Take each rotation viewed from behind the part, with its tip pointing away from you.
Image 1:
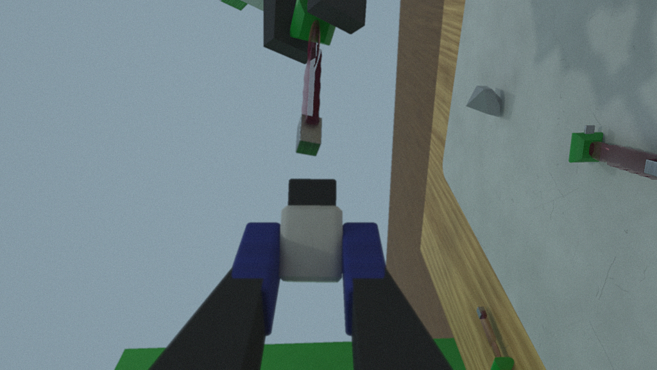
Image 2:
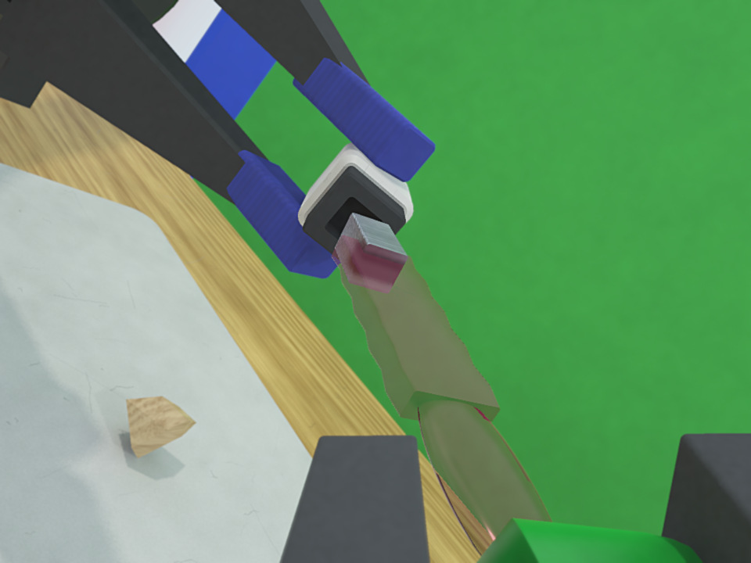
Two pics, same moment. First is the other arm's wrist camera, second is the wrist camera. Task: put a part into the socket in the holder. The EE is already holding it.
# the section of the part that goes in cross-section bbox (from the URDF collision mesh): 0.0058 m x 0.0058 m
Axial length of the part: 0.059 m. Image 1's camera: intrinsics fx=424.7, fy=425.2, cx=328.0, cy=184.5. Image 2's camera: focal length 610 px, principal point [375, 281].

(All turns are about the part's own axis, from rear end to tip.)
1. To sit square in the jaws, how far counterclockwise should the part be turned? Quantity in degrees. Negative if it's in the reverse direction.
27
